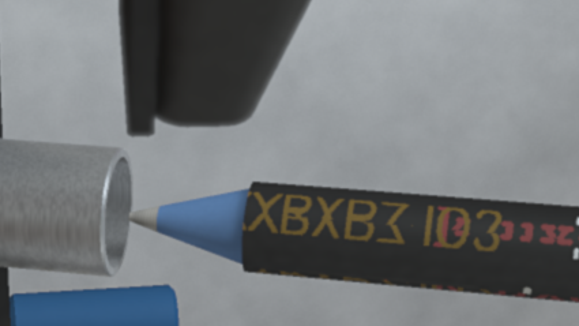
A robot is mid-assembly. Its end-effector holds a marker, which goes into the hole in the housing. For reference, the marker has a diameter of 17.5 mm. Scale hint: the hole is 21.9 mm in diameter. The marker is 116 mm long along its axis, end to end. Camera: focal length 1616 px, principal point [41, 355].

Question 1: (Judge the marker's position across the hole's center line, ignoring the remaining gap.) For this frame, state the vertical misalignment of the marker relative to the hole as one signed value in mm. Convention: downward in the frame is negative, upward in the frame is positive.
-0.6 mm

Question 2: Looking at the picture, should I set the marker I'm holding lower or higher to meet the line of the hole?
higher
